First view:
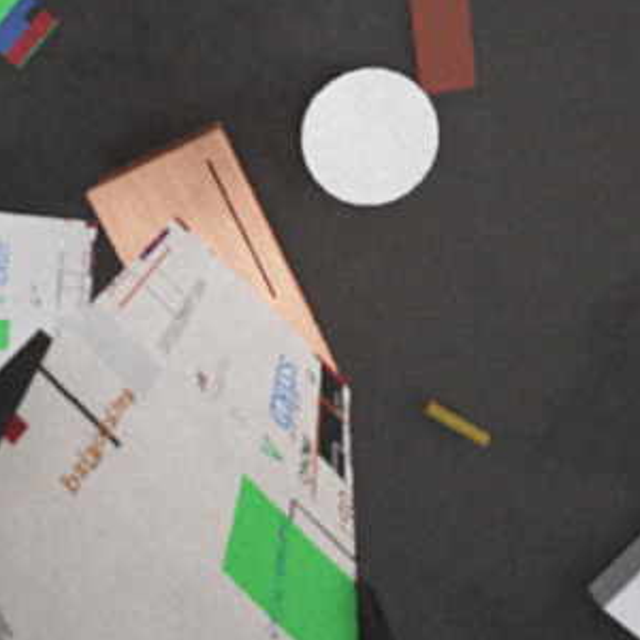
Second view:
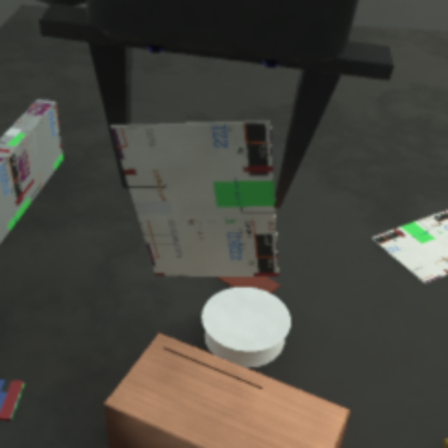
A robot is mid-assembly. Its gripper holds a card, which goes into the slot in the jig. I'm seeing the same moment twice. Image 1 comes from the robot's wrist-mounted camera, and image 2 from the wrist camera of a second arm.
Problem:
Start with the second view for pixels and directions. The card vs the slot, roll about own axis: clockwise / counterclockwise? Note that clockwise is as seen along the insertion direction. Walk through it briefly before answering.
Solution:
Across its tip, its midline runs from (158, 275) to (275, 275)
Matched to the slot, that would run from (165, 259) to (270, 293)
So it's rolled about 21° counterclockwise
Answer: counterclockwise
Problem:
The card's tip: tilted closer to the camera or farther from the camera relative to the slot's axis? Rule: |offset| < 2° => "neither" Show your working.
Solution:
Tip at (216, 275)
50 mm back along its center line: (202, 197)
If it were straight, that would be at (221, 180)
The difference has a component of 14.7 px closer to the camera
At about 1.46 px/mm, that's 14.7 / 1.46 = 10.1 mm
Its tail end leans asin(10.1 / 50) = 12° that way, so its tip points farther from the camera
Answer: farther
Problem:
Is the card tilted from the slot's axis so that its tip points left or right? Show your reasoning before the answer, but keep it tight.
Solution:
Tip at (216, 275)
50 mm back along its center line: (202, 197)
If it were straight, that would be at (221, 180)
The difference has a component of 17.8 px left
At about 2.61 px/mm, that's 17.8 / 2.61 = 6.8 mm
Its tail end leans asin(6.8 / 50) = 8° that way, so its tip points right
Answer: right
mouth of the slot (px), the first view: (241, 230)
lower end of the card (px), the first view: (260, 300)
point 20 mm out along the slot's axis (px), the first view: (245, 248)
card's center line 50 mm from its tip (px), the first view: (206, 479)
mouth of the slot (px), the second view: (211, 367)
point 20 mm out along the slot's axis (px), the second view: (213, 340)
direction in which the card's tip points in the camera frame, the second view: [0.11, 0.65, 0.75]
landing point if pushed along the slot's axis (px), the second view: (211, 365)
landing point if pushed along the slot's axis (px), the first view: (244, 226)
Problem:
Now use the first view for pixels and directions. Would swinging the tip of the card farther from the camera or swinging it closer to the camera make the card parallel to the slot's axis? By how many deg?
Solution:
farther, 1°
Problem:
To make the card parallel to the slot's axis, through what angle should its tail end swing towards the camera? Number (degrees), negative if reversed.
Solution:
1
